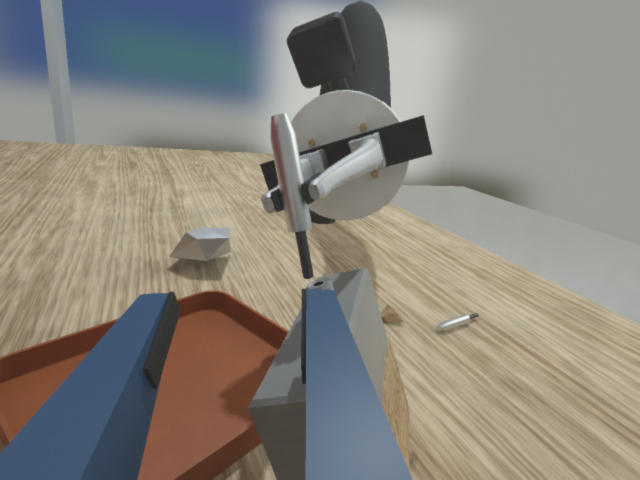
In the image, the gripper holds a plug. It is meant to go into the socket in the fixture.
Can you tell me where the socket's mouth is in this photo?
[318, 283]

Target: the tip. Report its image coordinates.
[308, 278]

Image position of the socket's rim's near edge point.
[319, 285]

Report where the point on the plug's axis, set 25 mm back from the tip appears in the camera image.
[296, 210]

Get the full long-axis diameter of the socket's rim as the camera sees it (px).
11

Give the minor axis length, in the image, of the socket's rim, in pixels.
4

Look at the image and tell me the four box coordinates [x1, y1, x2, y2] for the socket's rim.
[313, 281, 323, 286]

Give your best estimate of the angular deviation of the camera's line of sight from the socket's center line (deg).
70

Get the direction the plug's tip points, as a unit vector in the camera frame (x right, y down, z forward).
[0.17, 0.97, 0.15]

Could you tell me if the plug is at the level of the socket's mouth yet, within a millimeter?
no

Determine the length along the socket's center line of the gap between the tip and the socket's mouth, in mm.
6.5

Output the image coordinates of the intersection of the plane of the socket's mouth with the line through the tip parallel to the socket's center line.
[313, 293]

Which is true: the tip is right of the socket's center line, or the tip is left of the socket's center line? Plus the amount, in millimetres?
2.8 mm left

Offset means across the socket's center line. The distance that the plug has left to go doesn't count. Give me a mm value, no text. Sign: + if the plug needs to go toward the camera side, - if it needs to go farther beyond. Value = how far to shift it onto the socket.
-8.9

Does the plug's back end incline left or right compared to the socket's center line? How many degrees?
7° right

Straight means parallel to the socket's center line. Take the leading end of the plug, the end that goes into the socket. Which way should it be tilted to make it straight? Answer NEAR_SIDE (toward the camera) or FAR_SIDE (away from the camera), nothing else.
FAR_SIDE
